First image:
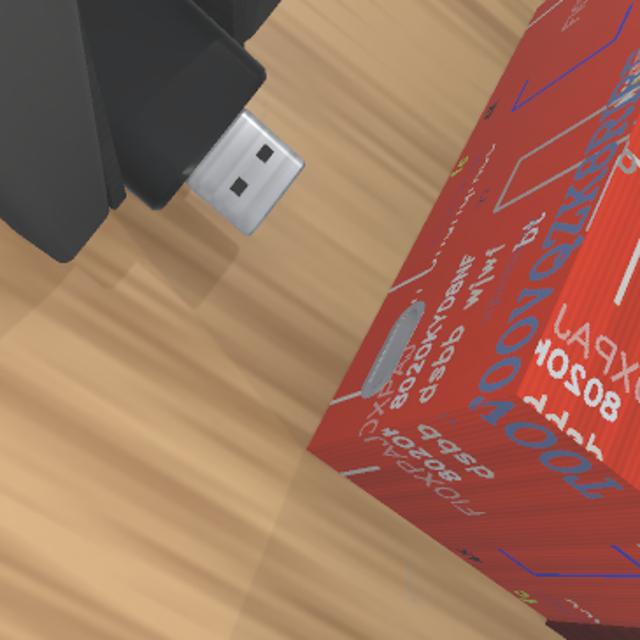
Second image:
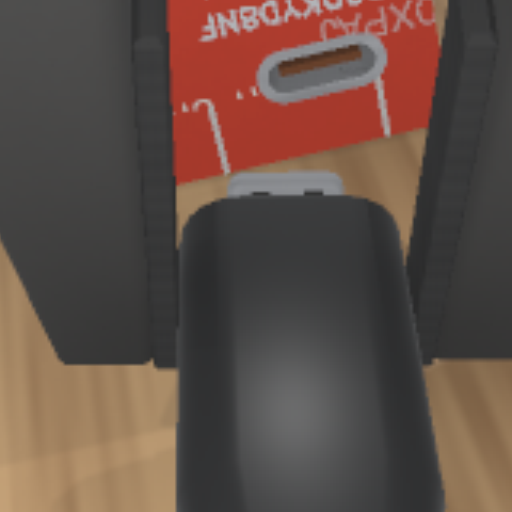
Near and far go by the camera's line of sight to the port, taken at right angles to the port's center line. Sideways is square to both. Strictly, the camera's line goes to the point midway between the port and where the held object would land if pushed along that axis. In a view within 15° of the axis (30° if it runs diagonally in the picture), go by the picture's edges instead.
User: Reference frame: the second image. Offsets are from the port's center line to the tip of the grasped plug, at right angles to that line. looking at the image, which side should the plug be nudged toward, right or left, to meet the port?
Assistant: right
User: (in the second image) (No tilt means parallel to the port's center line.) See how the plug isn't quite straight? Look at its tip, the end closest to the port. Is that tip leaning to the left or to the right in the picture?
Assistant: Right
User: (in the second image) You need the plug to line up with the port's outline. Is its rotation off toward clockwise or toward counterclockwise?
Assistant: It's off toward clockwise.
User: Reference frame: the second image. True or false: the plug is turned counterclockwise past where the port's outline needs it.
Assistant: False
